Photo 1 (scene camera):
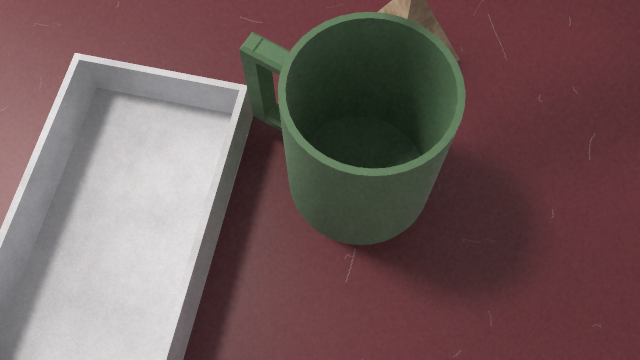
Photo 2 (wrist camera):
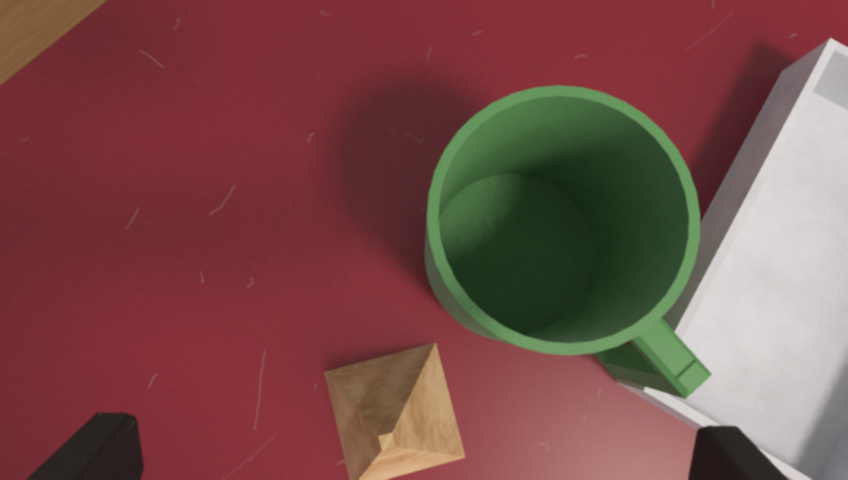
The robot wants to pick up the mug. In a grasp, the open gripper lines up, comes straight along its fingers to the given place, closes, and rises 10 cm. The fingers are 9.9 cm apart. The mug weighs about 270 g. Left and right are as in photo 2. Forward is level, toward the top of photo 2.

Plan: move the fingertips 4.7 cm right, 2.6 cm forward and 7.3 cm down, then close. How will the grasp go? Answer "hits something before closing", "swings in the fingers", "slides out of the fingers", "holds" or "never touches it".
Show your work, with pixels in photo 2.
Open fingertips: [411, 305] and [728, 312]
Their height above the table: 9.8 cm
Way in: clear.
The fingers overlap it by 0.9 cm from their tips.
They meet a corner or a slope.
That's too steep for friction to hold.
Answer: slides out of the fingers

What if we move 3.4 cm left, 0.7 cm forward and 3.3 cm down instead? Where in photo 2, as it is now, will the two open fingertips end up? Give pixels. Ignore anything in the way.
[67, 381] and [483, 390]

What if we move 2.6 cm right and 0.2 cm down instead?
[286, 441] and [827, 452]

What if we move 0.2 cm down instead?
[146, 439] and [686, 451]

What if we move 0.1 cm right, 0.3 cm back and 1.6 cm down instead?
[180, 441] and [660, 451]

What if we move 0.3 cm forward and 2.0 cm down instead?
[186, 410] and [647, 420]

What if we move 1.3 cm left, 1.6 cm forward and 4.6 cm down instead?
[180, 342] and [558, 351]

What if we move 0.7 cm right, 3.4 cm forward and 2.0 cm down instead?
[224, 263] and [671, 273]
